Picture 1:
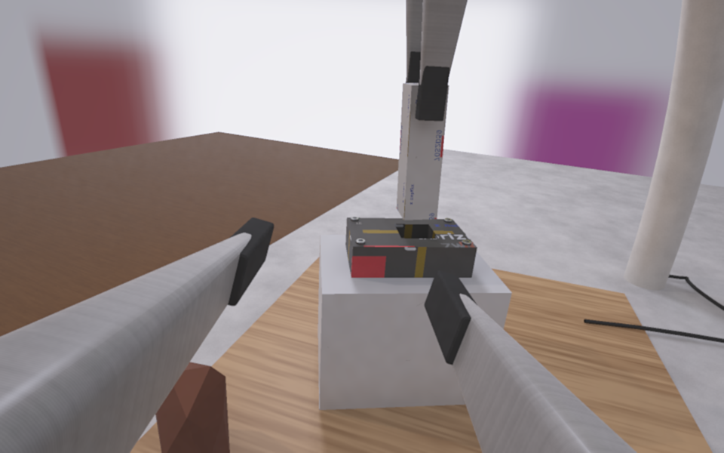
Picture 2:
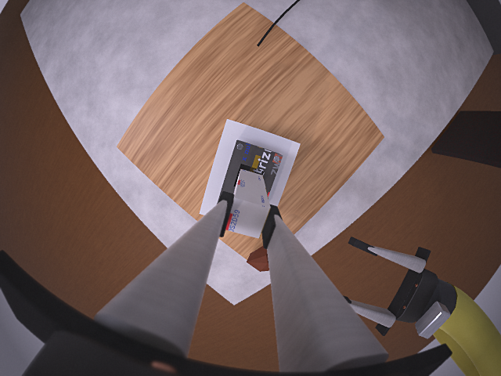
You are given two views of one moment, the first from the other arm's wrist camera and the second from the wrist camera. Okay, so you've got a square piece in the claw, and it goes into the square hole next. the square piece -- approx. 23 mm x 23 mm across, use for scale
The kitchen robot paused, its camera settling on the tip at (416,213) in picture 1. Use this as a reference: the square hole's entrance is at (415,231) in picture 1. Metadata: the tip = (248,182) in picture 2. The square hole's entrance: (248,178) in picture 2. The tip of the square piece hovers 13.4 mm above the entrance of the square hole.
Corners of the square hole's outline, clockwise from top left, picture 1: (394,223), (428,224), (438,238), (401,238)
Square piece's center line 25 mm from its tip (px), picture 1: (418,178)
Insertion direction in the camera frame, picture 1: [-0.05, 0.93, 0.38]
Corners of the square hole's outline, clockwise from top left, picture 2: (240,163), (264,171), (256,193), (233,186)
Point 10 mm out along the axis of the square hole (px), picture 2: (248,180)
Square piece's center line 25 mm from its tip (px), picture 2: (248,190)
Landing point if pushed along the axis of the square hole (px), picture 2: (248,179)
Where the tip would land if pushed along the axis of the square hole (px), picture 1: (413,231)
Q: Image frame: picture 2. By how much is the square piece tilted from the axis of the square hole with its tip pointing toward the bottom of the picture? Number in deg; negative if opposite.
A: -2.8
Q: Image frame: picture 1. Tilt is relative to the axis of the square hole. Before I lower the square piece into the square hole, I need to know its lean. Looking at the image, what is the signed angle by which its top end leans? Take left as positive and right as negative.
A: 2.4°
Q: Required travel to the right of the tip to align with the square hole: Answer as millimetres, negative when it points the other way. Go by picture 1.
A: 1.2
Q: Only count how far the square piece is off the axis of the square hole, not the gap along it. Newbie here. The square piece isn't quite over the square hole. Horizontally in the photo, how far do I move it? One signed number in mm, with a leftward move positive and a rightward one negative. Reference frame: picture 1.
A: -1.2 mm
